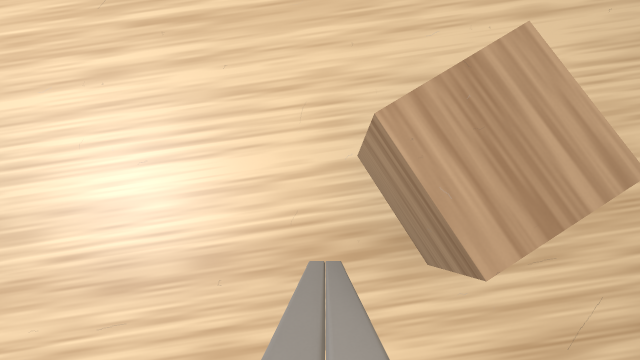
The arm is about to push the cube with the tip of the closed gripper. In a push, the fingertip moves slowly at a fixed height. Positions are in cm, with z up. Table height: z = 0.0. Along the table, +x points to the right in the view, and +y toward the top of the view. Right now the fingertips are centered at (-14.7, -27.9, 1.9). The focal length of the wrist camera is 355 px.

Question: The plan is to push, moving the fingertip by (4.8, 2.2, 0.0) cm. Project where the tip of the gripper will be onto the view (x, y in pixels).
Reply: (449, 215)

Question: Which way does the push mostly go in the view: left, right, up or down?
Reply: right

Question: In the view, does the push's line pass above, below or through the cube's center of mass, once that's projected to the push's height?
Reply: Below it

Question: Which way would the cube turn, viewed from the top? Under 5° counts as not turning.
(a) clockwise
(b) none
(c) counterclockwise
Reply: c

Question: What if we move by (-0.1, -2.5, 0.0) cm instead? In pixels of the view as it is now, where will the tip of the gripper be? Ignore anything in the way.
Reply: (322, 342)

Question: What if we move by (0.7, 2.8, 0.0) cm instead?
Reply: (343, 197)

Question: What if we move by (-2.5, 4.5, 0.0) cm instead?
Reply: (262, 155)
